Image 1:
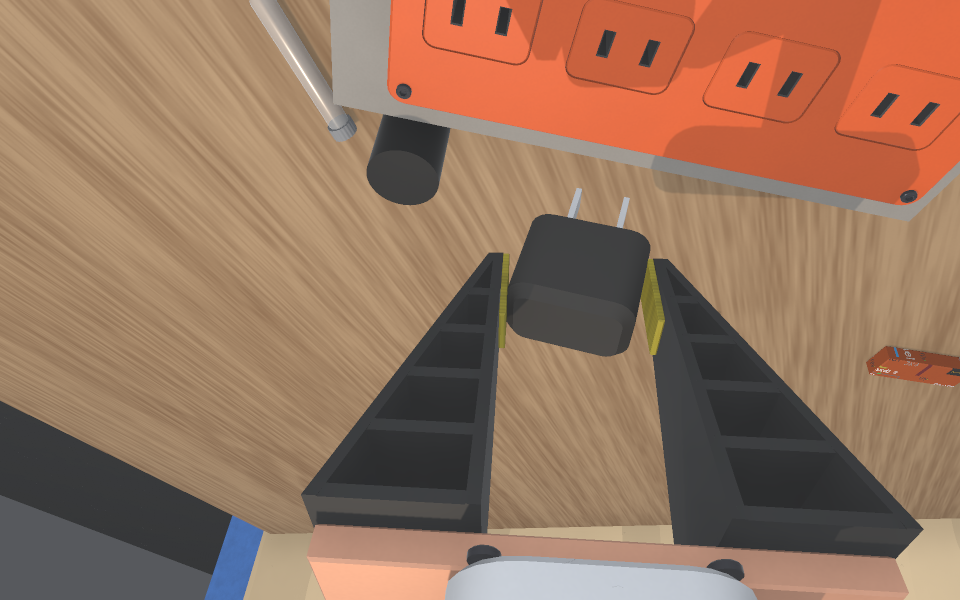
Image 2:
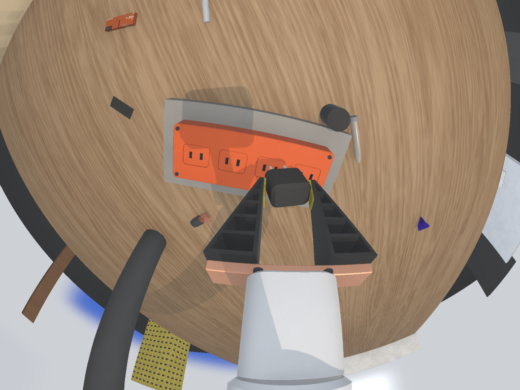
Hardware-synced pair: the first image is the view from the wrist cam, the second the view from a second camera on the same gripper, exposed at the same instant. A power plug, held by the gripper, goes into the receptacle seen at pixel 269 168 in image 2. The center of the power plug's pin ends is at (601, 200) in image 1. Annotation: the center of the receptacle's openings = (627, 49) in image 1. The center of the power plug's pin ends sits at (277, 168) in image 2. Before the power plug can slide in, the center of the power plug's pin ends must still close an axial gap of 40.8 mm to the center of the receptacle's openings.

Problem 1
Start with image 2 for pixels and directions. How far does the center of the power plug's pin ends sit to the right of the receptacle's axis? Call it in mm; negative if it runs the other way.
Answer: +7
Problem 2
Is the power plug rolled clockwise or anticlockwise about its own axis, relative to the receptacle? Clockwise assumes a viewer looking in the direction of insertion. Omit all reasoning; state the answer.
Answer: anticlockwise
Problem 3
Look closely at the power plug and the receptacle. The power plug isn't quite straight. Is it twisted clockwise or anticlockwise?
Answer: anticlockwise
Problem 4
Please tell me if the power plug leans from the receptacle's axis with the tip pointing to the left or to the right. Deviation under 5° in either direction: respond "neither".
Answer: left
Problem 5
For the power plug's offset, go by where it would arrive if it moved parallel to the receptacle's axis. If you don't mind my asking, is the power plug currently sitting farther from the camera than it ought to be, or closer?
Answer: closer
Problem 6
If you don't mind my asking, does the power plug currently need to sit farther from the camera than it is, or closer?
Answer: farther
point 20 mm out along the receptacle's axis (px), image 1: (629, 92)
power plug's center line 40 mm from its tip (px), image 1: (569, 313)
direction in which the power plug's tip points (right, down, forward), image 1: [0.29, -0.76, 0.59]
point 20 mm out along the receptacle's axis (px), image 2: (270, 177)
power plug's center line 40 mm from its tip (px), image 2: (290, 193)
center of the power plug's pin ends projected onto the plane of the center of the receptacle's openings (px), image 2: (275, 152)
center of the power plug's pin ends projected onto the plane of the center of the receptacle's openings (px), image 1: (601, 106)
